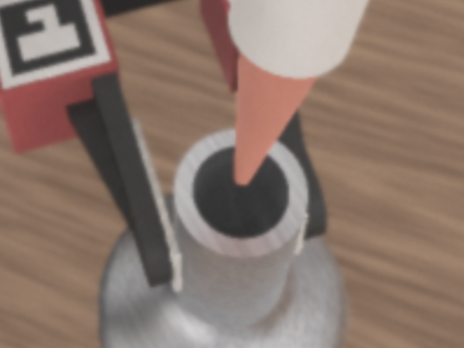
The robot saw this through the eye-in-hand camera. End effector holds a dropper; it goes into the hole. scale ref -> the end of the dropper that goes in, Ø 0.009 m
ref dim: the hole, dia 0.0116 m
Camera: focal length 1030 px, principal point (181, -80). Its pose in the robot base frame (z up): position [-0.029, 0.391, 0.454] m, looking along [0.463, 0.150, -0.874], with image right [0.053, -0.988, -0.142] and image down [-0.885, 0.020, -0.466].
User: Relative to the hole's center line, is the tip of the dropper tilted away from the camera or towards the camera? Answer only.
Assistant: towards
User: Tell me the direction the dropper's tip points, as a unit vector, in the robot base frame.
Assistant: [-0.26, 0.23, -0.94]
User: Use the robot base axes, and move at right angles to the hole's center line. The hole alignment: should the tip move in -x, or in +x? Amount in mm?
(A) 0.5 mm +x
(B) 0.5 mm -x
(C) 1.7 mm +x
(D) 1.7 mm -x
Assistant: C
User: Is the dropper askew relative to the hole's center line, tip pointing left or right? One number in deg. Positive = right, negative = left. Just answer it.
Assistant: -4
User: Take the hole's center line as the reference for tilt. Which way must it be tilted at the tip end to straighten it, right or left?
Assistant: right
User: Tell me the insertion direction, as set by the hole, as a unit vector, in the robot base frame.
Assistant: [-0.16, 0.15, -0.98]
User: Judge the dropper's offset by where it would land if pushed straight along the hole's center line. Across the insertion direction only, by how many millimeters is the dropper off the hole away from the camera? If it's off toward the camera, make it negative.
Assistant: -1.8 mm
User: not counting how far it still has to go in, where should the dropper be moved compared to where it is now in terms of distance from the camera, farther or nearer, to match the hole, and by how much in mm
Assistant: farther, 1.8 mm
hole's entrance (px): (240, 191)
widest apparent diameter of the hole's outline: 98 px
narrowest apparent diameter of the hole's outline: 92 px
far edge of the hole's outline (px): (248, 146)
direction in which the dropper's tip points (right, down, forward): [-0.11, 0.67, 0.74]
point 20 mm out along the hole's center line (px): (253, 115)
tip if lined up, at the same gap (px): (245, 163)
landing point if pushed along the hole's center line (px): (237, 205)
